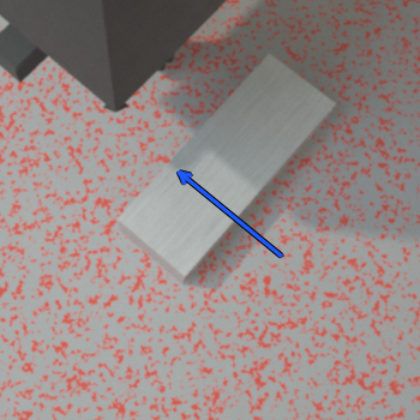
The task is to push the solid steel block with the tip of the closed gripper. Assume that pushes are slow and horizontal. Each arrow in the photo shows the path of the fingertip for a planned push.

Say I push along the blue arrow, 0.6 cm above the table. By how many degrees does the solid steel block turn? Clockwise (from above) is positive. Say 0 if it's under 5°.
41
